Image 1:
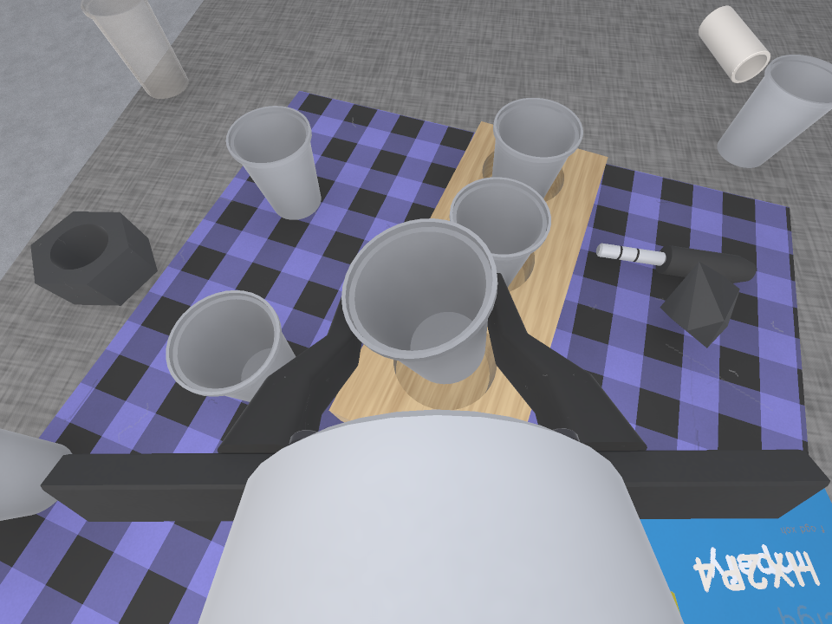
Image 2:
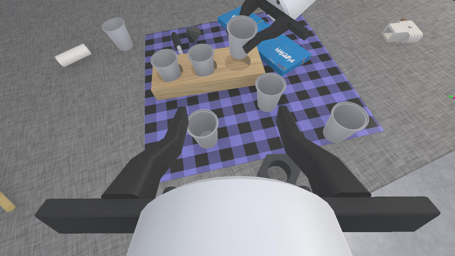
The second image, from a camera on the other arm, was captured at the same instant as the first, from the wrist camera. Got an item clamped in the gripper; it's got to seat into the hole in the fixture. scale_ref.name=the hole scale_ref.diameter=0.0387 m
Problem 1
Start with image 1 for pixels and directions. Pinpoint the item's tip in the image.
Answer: (446, 345)

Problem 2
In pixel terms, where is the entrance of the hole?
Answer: (444, 357)

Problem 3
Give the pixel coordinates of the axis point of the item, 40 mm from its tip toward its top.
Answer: (418, 287)

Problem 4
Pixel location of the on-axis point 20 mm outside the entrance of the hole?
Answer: (448, 338)

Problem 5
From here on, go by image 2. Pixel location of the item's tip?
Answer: (238, 51)

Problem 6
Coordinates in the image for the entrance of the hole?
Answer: (237, 61)

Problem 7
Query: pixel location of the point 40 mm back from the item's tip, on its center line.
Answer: (242, 28)

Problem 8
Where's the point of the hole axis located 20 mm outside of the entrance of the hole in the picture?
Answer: (237, 50)

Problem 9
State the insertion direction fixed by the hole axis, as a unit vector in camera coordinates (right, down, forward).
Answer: [0.06, 0.49, 0.87]

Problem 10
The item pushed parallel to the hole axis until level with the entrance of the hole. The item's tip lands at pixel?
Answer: (238, 61)

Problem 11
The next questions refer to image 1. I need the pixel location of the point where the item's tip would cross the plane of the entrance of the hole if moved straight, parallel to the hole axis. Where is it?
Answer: (443, 362)

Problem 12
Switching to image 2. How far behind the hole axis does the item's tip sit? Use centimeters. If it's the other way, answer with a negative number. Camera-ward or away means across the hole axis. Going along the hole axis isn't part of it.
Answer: +0.03

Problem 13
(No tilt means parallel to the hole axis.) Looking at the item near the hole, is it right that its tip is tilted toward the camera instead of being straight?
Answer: No

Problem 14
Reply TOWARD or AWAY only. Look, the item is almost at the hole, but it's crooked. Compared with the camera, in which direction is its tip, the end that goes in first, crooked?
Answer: AWAY

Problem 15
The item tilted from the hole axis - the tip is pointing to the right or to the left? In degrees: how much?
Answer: Left, 6°

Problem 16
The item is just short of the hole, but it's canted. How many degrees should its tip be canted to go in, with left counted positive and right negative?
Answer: -6°

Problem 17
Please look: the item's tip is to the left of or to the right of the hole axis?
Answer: Right

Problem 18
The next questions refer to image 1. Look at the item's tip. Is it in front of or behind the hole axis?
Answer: In front
